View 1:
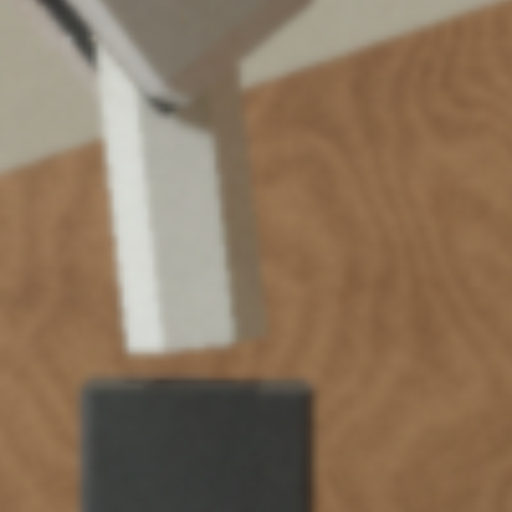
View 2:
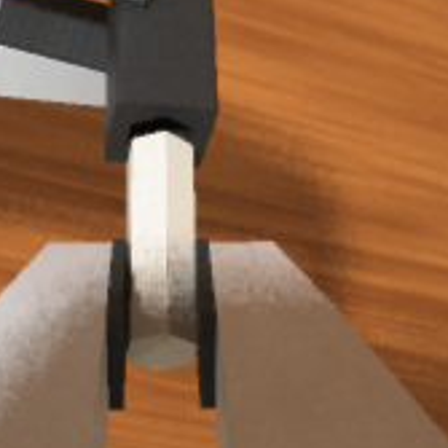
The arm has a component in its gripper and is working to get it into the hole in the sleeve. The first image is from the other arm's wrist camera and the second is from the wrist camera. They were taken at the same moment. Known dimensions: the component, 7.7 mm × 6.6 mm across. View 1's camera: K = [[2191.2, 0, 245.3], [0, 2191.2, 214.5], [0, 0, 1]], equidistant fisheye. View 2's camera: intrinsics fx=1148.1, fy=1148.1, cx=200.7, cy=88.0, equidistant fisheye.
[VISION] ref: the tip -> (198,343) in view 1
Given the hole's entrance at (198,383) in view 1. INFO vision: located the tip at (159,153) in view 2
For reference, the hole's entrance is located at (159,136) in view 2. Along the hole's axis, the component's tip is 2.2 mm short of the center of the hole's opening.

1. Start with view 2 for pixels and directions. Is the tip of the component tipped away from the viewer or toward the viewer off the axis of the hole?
away
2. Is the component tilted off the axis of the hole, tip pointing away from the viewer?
yes
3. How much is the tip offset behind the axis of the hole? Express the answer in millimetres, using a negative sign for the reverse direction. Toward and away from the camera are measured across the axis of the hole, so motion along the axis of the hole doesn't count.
0.0
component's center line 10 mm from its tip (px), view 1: (179,161)
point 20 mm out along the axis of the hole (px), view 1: (200,19)
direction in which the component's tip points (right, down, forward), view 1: [0.11, 0.99, 0.01]
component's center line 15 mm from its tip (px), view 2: (160,265)
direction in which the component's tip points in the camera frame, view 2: [-0.03, -0.74, 0.67]
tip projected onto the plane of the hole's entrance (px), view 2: (159,136)
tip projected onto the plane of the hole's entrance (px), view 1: (198,383)
